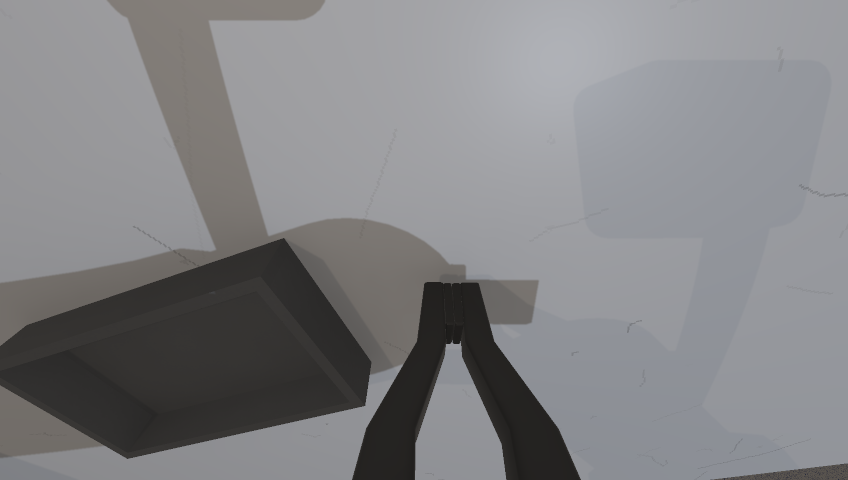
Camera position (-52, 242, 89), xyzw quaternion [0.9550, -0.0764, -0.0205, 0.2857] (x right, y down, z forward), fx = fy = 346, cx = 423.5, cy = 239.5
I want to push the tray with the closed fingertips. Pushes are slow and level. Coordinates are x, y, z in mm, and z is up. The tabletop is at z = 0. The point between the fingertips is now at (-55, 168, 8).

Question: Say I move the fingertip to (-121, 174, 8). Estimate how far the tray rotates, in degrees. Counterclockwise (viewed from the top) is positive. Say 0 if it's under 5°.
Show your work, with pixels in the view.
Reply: The push goes from (450, 293) to (243, 303).
In the view, it goes mostly left.
The center of mass is at (198, 357). Projected to the push's height, it's at (196, 361).
The push's line passes above the center of mass.
Pushing left, above the center of mass, turns it counterclockwise.
Answer: 12

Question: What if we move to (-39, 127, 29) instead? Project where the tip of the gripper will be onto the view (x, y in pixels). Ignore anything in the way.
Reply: (518, 427)

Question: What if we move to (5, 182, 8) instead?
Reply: (656, 231)

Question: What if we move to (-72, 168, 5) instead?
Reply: (397, 294)

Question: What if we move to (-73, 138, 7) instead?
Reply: (411, 360)

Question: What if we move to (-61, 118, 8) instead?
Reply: (449, 389)
